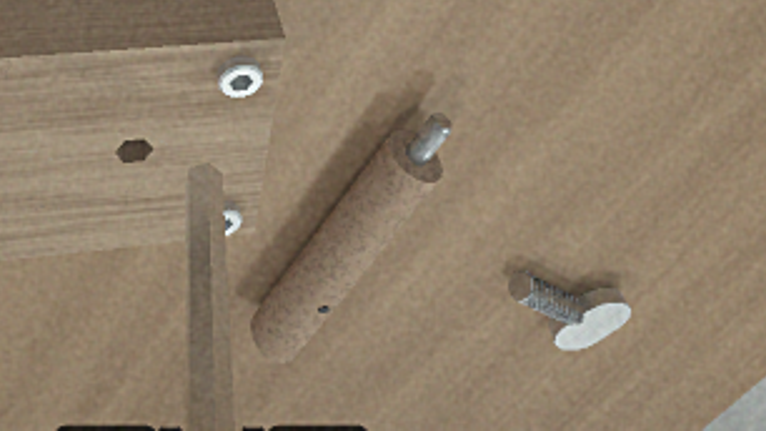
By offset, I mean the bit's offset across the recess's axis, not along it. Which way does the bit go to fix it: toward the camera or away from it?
Away from the camera, 8 mm.

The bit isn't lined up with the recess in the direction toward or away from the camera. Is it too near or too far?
Too near

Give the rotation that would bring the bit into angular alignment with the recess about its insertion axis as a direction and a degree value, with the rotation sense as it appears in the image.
clockwise 21 deg

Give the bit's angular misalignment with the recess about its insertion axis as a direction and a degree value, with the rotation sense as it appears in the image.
anticlockwise 21 deg

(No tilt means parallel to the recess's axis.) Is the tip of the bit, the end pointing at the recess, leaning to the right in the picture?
Yes

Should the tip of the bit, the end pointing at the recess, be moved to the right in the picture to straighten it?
No

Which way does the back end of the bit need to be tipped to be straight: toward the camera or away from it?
The back end needs to be tipped away from the camera.

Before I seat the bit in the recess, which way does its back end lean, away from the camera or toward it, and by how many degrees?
Toward the camera, by 16 degrees.

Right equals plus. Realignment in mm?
-8 mm

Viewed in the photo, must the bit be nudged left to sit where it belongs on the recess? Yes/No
Yes
